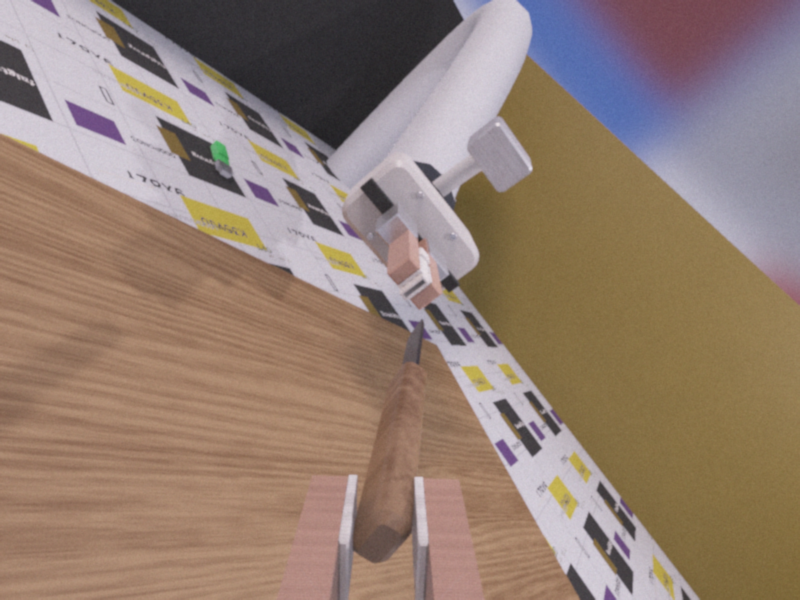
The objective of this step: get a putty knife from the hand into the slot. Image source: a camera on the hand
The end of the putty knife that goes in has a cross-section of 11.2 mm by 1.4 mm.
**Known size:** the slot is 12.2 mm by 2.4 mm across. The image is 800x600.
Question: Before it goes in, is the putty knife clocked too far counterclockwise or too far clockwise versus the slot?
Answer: counterclockwise

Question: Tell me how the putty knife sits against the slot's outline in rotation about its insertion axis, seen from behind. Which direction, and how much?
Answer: Counterclockwise, 17.2 degrees

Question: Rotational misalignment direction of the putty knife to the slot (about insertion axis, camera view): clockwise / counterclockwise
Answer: counterclockwise

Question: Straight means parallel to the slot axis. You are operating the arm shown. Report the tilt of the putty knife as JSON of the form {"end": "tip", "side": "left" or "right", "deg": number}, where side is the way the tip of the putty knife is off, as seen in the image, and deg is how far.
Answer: {"end": "tip", "side": "right", "deg": 5.0}

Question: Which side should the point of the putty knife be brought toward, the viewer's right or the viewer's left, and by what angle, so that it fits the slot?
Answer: The viewer's left, 5.0°

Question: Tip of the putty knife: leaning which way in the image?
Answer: Right

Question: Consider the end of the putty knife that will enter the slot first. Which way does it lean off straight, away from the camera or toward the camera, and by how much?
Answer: Away from the camera, 4.7°

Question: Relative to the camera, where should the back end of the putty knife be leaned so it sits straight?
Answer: Away from the camera

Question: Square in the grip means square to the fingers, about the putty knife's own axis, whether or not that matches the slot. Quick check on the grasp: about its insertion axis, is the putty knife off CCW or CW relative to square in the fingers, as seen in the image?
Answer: CW

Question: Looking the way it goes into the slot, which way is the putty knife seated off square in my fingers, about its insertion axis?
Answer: Clockwise

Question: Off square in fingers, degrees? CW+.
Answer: +31.4°

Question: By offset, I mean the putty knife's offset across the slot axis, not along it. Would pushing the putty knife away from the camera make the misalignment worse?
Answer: Yes
